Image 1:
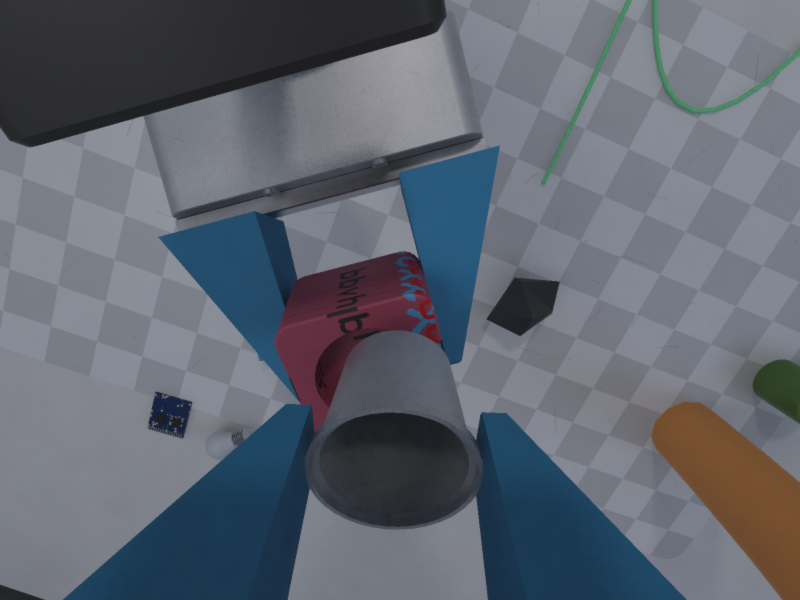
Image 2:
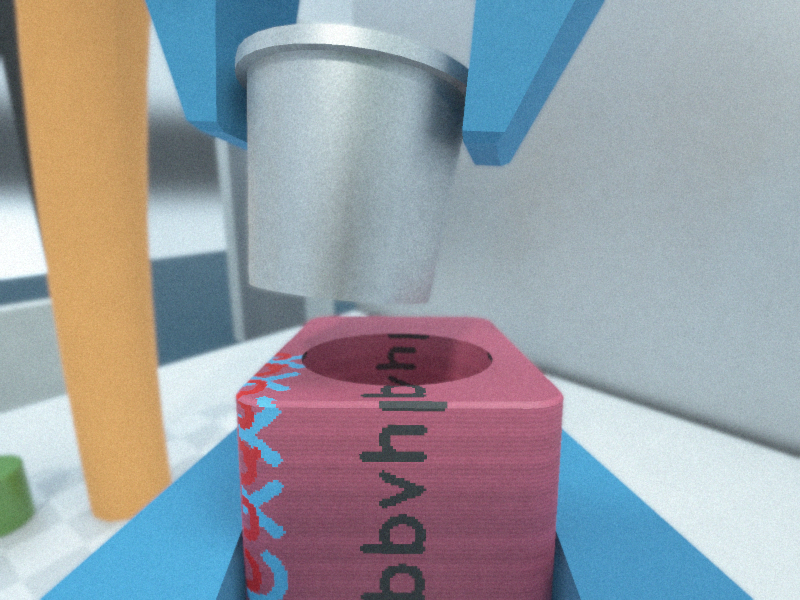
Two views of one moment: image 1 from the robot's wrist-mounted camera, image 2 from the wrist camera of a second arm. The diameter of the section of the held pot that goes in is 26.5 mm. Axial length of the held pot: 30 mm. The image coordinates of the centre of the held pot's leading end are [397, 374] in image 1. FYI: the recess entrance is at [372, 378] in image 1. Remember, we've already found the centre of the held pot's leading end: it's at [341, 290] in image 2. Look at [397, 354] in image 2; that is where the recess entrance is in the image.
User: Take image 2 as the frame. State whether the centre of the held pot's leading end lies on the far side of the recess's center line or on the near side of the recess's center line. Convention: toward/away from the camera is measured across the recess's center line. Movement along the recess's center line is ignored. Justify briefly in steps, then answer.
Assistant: Image 2: leading end at [341, 290], recess at [397, 354]
Image 1: leading end at [397, 374], recess at [372, 378]
Let g be the gap along the axis, d the offset away from image 2's camera, and s the offset to the right in image 2
s ≈ -8.8 mm
In image 2 it looks 9.4 mm out along the axis: 0.96 g + 0.27 d + 0.02 s = 9.4
In image 1 it looks -0.6 mm out along the axis: 0.58 g + 0.78 d + 0.25 s = -0.6
Solving: g = 11.9 mm, d = -6.8 mm
So: near side

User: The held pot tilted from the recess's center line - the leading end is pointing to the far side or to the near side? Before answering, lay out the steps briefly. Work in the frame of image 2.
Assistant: If it were straight, the held pot would be seen about 83° from end-on
It's seen about 85° from end-on
Its back end leans 85 - 83 = 2° to the far side, so its leading end points to the near side
So: near side
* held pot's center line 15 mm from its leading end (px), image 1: [395, 418]
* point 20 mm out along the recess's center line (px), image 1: [373, 427]
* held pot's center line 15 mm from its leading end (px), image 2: [351, 189]
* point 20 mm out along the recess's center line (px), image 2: [397, 235]
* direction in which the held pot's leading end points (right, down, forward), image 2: [-0.11, 0.99, 0.10]
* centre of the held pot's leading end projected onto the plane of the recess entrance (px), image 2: [342, 366]
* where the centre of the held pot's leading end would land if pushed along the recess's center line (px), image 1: [394, 349]
